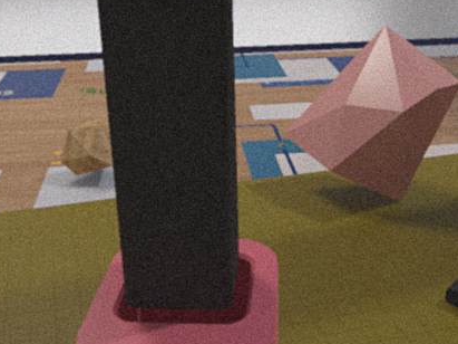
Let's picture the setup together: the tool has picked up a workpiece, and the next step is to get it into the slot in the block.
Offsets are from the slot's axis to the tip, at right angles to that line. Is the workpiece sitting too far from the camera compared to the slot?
Yes
